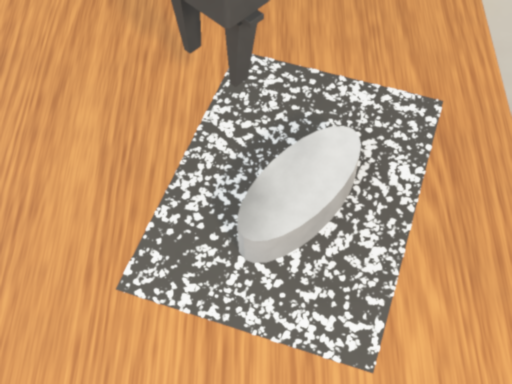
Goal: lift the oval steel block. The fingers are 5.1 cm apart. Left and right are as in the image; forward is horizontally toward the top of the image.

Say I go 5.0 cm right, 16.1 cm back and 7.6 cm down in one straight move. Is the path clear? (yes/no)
no
